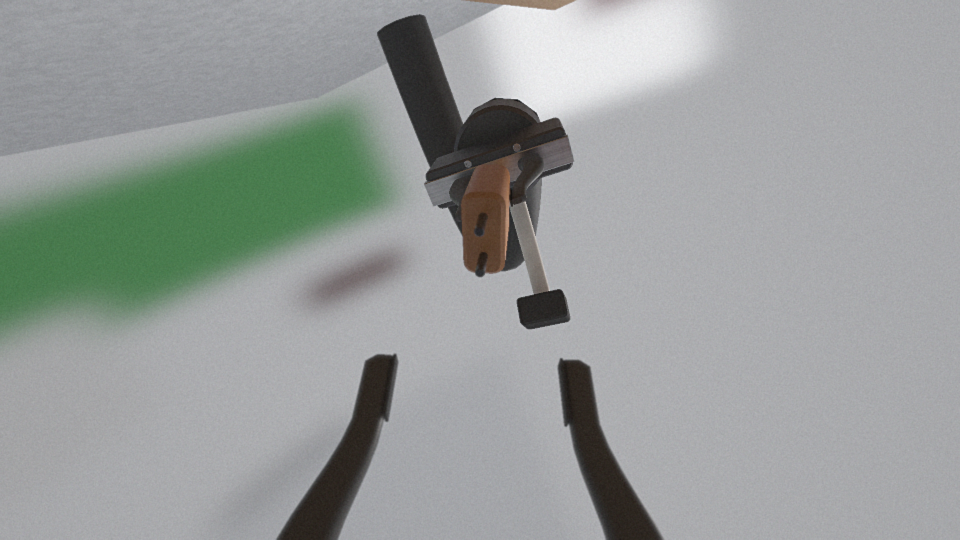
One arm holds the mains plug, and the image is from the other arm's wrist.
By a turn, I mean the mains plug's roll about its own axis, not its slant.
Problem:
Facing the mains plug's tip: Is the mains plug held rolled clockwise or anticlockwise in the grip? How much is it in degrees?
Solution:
Clockwise, 19 deg
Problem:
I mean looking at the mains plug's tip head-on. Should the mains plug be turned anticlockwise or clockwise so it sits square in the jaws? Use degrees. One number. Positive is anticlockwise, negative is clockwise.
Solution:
19
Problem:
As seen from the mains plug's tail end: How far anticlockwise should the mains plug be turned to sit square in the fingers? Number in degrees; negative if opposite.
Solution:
-19
